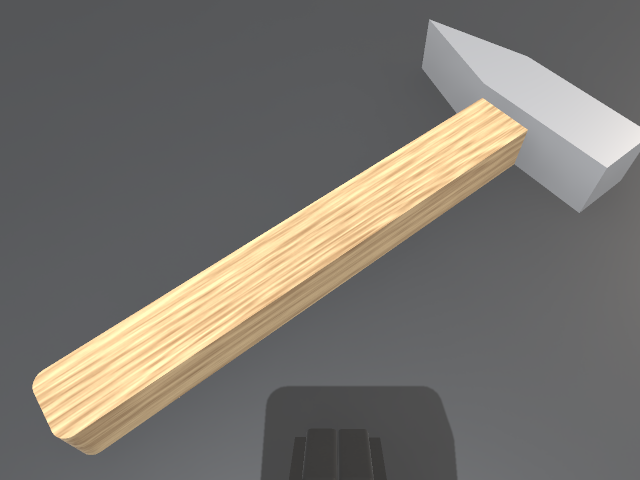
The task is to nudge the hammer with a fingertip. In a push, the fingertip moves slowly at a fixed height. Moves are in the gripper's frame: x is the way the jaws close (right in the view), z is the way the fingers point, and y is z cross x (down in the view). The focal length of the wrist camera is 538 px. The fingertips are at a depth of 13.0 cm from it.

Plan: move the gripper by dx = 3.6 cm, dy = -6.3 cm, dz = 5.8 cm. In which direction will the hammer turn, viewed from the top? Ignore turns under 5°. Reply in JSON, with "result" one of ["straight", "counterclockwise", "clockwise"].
{"result": "clockwise"}
